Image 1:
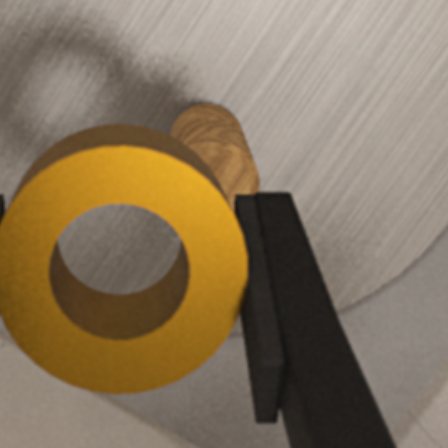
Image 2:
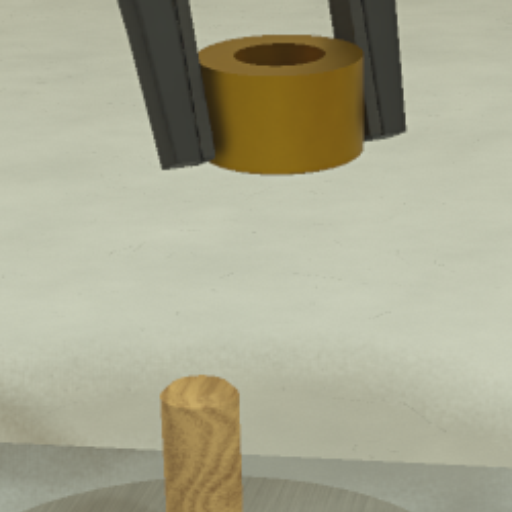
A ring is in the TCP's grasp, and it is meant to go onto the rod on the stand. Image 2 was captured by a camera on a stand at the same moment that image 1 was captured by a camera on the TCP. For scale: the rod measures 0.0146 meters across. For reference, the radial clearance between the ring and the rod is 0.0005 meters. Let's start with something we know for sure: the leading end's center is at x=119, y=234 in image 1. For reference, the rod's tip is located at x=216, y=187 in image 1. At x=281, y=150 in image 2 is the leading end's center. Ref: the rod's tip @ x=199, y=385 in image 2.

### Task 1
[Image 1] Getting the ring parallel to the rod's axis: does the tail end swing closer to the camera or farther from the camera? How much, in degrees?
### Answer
3.8 degrees farther

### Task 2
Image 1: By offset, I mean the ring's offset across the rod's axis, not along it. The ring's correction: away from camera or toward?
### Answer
Away from the camera.

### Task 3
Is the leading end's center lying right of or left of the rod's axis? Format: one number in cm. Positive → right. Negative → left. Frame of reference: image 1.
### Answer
-1.4

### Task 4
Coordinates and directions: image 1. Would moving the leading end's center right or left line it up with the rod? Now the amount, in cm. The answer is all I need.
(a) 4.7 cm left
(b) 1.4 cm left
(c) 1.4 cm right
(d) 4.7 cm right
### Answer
c

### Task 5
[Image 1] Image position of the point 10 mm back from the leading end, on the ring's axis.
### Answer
x=119, y=256

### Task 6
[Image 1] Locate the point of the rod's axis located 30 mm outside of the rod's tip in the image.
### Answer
x=229, y=246

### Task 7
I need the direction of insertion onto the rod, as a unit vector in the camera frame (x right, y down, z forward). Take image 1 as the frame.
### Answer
[0.03, -0.22, 0.98]

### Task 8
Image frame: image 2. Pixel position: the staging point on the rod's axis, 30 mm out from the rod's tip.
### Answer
x=192, y=226

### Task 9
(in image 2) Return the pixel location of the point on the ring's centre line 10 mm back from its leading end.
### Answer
x=280, y=93

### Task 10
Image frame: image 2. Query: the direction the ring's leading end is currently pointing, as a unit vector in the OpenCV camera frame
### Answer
[0.02, 0.88, 0.47]

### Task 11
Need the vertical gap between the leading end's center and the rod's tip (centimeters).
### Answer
4.3

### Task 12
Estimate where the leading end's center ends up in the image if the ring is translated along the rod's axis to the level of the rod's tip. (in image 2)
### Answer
x=286, y=383

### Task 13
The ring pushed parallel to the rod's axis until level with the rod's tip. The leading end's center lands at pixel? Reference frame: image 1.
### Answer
x=127, y=151

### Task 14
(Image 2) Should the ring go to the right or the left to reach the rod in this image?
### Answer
The left

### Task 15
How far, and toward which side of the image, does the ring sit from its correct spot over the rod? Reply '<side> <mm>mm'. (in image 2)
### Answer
right 16mm
